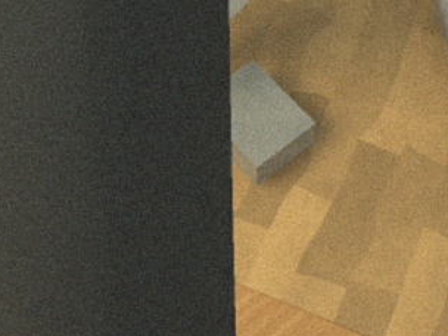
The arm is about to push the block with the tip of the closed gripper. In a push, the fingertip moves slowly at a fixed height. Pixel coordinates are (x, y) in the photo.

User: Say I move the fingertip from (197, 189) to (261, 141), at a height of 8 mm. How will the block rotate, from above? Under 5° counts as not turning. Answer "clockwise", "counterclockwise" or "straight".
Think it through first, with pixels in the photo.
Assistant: In the photo, it goes mostly right.
The center of mass is at (254, 122).
The push's line passes below the center of mass.
Pushing right, below the center of mass, turns it counterclockwise.
Answer: counterclockwise
